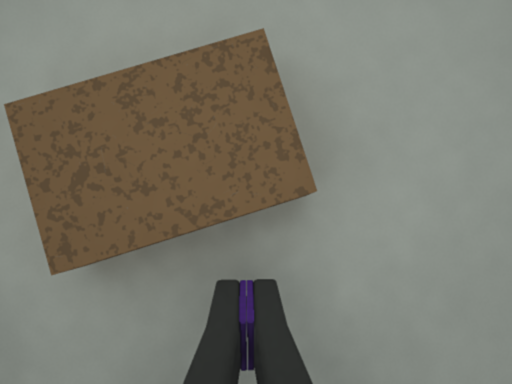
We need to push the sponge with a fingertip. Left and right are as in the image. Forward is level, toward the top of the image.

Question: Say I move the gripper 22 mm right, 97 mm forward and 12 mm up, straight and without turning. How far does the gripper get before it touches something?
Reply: About 22 mm

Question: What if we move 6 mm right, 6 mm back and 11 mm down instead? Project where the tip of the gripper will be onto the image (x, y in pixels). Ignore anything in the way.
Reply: [261, 314]

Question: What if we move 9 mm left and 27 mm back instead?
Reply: [221, 381]
